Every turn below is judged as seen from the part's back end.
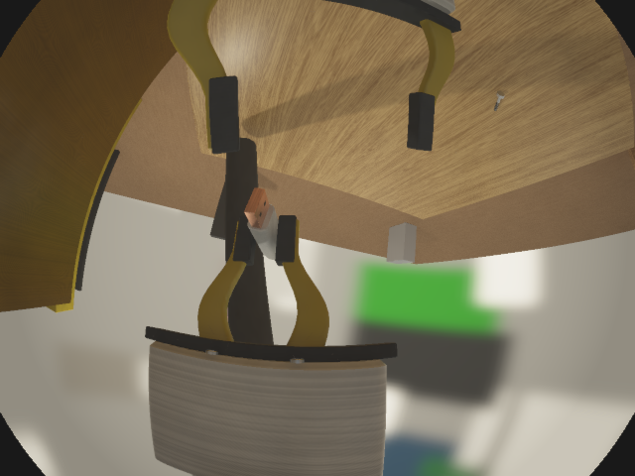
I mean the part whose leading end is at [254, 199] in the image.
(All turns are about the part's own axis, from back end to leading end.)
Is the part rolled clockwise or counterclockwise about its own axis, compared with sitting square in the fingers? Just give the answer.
Counterclockwise
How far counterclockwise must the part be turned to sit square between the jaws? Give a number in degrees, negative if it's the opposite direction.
-12.3
